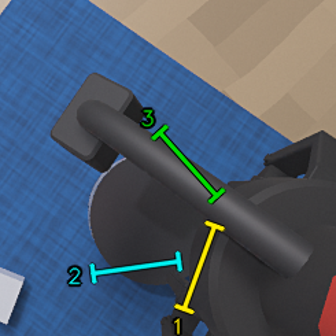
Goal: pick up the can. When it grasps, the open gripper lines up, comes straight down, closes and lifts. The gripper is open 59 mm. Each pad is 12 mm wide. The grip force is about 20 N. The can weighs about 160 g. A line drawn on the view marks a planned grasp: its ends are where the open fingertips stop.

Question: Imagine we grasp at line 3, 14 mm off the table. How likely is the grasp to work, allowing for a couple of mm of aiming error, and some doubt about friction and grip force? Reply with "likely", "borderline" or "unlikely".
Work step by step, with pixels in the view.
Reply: Open fingertips: (159, 132) and (216, 195)
Way in: clear.
The fingers overlap it by 21 mm from their tips.
They only catch its edge, so the first finger pushes it aside.
Answer: unlikely
